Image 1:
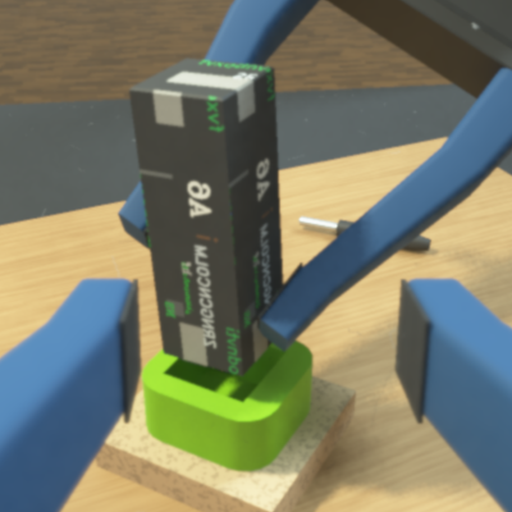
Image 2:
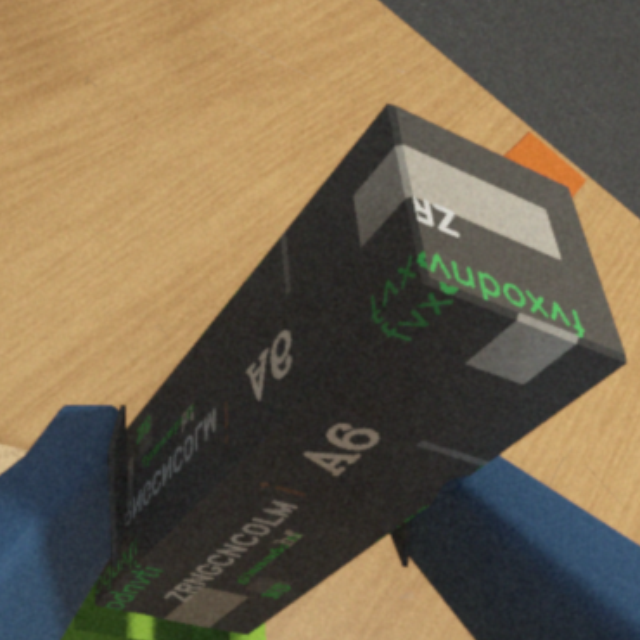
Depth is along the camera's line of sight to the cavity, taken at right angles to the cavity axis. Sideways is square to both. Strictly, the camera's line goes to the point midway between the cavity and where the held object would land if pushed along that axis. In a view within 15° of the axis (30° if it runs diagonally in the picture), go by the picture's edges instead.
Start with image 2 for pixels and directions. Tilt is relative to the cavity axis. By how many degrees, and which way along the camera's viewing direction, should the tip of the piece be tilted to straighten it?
2° away from the camera
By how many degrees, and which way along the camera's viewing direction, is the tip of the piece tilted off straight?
2° toward the camera
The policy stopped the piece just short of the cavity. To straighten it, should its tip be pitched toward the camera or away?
Its tip should be pitched away from the camera.
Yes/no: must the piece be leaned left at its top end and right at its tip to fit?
yes
